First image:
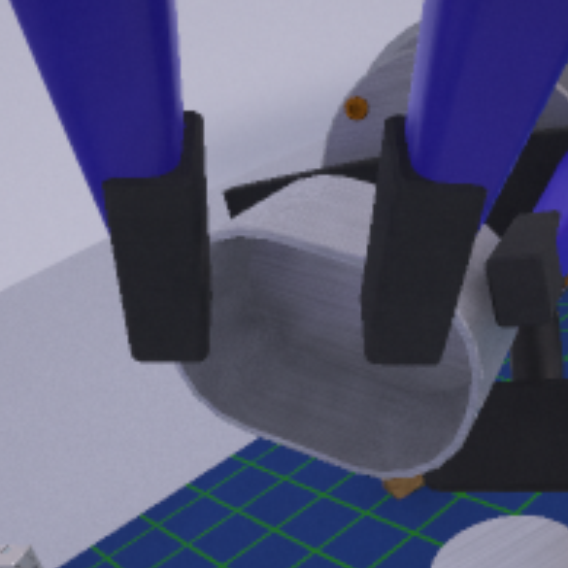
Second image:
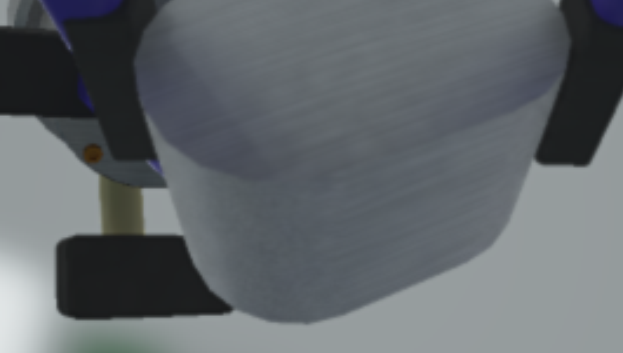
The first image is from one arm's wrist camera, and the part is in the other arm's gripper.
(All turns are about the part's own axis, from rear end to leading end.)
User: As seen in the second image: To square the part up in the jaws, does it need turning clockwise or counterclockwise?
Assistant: Clockwise

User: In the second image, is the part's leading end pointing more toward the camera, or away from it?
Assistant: Away
